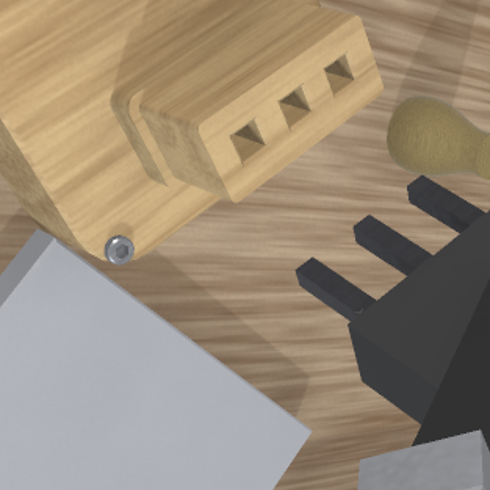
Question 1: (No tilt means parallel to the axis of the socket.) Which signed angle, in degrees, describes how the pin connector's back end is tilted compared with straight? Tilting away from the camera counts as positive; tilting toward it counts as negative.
+7°

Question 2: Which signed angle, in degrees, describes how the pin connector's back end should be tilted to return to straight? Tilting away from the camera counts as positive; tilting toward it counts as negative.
-7°

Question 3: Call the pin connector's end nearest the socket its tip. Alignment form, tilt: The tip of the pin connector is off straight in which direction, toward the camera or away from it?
The tip is off straight by 7° toward the camera.

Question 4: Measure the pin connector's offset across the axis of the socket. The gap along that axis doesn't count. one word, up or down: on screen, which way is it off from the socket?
down

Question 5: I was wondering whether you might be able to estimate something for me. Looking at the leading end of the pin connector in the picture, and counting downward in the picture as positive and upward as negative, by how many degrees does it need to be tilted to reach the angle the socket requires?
+10°

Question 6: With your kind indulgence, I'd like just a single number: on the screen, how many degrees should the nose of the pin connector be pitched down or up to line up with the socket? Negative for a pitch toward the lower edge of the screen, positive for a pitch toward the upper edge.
-10°

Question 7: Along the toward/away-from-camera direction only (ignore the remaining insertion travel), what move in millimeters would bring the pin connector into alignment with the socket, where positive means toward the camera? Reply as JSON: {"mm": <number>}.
{"mm": -15}

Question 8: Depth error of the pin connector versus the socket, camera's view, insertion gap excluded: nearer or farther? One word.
nearer
